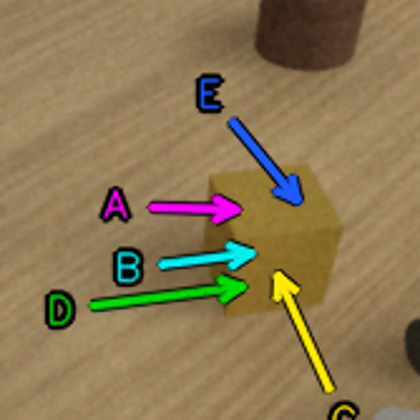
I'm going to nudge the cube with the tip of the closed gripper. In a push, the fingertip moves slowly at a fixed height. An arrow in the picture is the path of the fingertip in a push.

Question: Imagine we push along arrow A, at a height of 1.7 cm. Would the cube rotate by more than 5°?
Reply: Yes.
